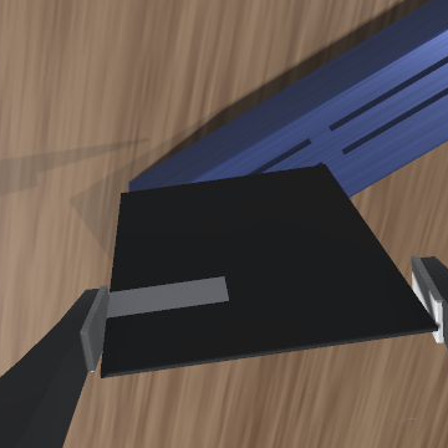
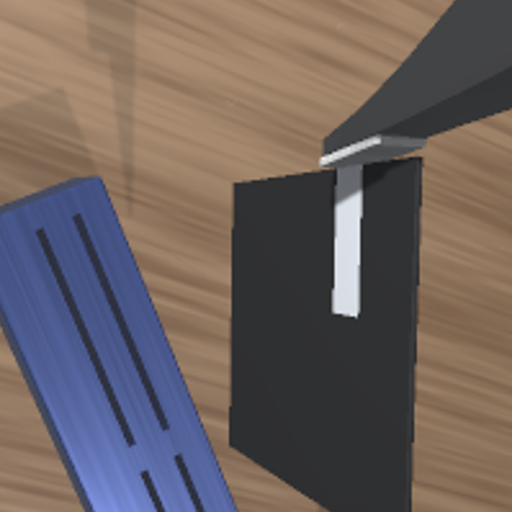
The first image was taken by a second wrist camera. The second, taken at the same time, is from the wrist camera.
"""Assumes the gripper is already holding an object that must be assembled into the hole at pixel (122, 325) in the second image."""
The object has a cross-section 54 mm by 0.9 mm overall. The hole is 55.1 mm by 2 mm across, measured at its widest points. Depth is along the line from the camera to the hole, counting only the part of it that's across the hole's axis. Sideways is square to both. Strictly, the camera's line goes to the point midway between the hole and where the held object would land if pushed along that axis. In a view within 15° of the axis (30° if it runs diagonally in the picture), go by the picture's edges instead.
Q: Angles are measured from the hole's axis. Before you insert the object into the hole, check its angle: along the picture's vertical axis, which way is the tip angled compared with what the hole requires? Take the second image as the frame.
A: Down

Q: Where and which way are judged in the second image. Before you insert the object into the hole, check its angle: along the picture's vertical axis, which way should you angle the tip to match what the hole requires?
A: Up

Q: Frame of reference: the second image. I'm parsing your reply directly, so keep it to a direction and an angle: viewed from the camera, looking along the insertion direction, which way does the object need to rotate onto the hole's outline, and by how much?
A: counterclockwise 23°

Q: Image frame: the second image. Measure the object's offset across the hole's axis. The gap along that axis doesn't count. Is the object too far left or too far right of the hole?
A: right

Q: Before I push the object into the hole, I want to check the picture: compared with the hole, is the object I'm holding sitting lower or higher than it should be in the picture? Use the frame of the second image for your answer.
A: higher

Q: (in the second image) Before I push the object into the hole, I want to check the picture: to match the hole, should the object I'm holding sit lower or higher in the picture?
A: lower

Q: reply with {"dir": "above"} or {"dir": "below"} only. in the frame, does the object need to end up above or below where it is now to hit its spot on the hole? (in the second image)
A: {"dir": "below"}
